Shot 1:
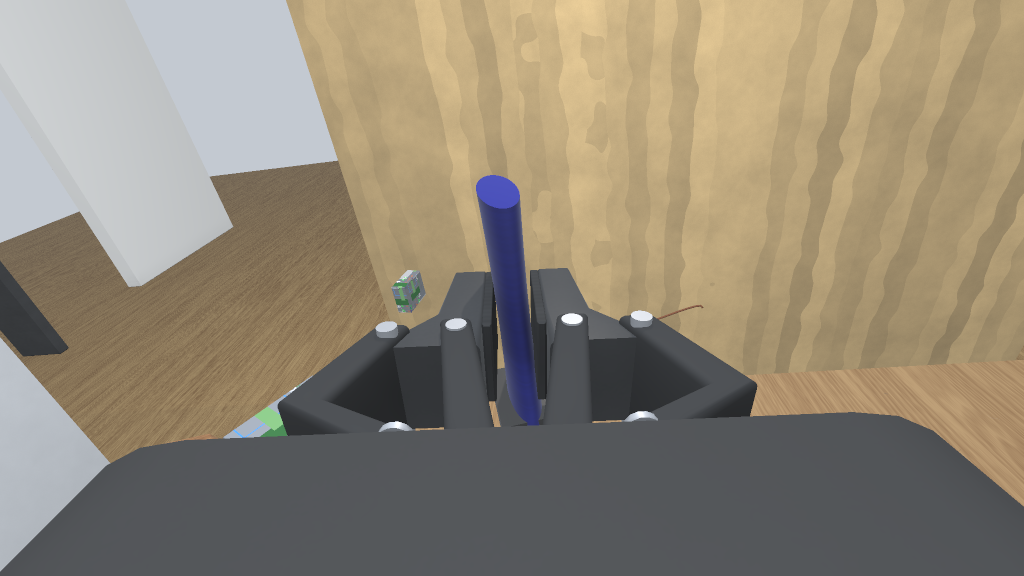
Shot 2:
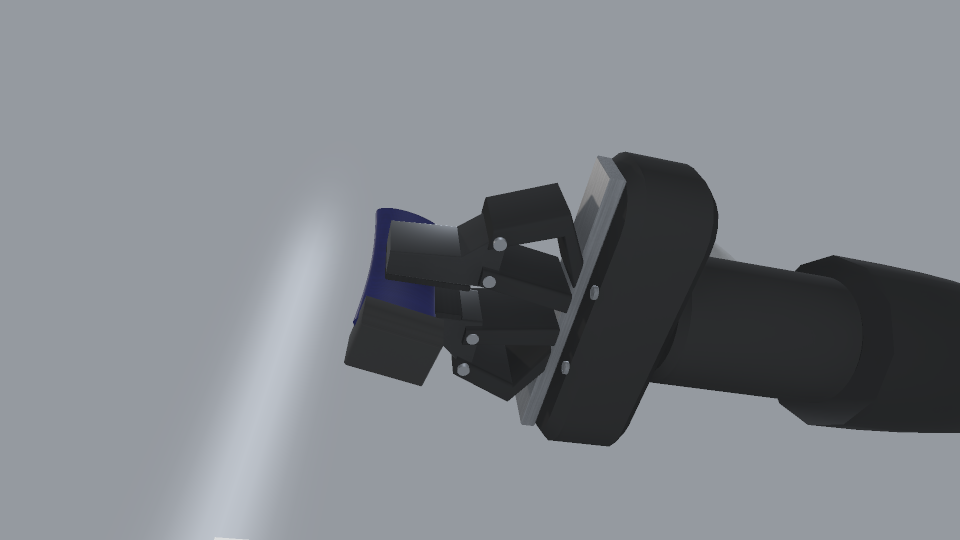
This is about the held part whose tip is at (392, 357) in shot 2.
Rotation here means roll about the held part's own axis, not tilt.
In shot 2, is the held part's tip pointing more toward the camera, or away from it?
Toward

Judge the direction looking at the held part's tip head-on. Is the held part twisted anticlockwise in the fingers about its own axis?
No

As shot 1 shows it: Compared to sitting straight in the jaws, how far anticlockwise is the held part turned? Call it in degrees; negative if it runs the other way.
9.5
